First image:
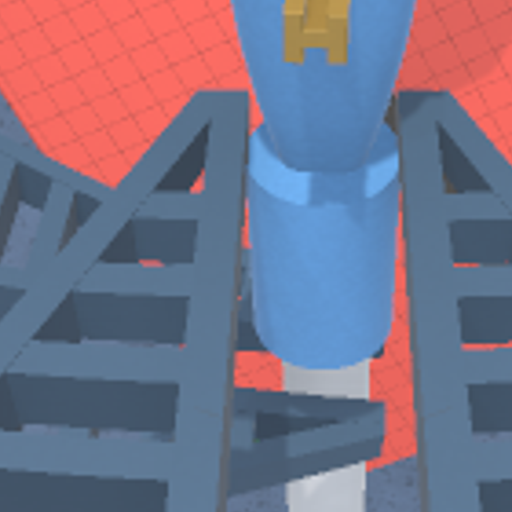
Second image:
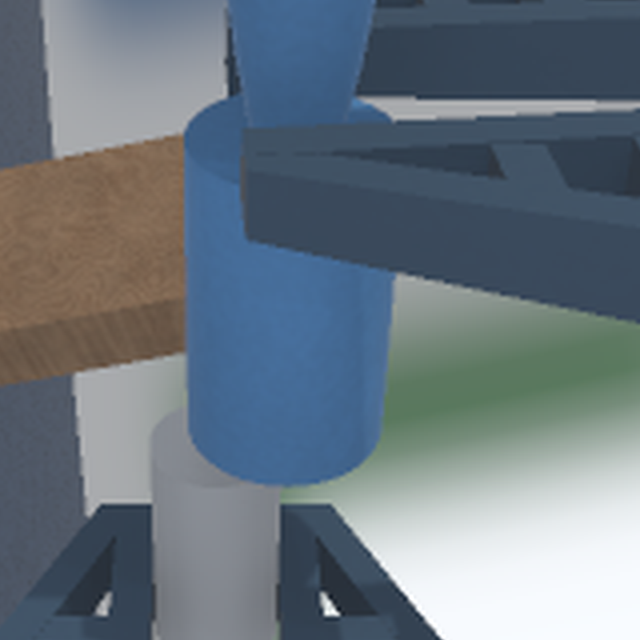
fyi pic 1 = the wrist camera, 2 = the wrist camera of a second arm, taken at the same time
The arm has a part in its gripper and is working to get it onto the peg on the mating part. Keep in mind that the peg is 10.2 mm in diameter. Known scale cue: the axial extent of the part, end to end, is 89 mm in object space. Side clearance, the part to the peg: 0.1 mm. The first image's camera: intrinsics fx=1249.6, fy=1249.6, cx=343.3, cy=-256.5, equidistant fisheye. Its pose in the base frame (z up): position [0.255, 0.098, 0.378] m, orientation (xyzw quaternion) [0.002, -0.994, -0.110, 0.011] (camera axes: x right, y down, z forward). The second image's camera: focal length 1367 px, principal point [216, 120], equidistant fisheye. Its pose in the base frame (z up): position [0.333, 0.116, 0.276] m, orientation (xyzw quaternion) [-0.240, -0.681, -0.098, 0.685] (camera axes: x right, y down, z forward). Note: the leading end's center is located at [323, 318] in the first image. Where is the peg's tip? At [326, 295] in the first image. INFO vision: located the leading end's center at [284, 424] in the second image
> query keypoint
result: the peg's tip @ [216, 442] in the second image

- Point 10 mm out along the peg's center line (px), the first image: [326, 233]
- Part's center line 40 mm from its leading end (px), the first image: [323, 20]
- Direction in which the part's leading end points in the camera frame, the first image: [-0.01, 0.92, 0.40]
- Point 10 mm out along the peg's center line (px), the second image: [216, 338]
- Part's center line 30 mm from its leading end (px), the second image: [296, 60]
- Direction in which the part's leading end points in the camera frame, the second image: [0.00, 0.89, 0.46]
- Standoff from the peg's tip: 2 mm
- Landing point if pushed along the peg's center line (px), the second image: [283, 443]
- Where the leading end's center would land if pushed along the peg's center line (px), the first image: [323, 330]

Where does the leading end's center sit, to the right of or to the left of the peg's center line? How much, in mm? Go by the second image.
Right, 5 mm

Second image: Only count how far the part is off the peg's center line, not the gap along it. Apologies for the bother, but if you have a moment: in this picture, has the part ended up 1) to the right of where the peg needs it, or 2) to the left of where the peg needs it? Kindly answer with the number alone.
1

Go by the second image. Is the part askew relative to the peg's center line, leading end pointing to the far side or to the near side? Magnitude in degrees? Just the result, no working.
0°

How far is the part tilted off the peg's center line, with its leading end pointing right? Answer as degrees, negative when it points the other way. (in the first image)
0
